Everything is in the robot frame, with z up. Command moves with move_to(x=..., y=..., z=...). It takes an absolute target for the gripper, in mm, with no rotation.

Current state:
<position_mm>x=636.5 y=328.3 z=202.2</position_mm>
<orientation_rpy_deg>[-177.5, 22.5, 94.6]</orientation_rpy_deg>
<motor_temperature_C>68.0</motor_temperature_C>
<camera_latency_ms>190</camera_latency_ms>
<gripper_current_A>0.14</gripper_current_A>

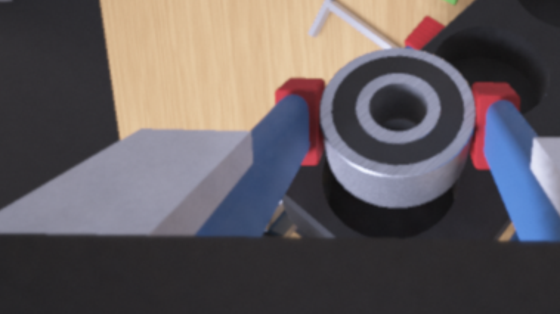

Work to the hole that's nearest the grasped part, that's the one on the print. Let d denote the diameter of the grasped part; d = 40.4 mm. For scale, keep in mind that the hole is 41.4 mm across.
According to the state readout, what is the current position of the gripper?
x=636.5 y=328.3 z=202.2
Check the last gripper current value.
0.14 A
